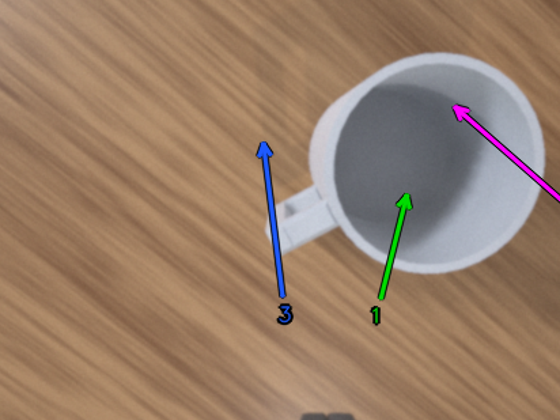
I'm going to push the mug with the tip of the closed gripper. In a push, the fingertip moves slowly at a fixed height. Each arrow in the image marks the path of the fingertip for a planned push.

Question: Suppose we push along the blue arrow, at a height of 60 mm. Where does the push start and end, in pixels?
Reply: From (282, 295) to (263, 144)

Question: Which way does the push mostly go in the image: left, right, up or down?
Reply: up

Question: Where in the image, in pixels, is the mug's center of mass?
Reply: (386, 166)

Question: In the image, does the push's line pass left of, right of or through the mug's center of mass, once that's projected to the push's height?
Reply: Left of it

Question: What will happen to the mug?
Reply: It slides, and turns clockwise by about 40° (seen from above).
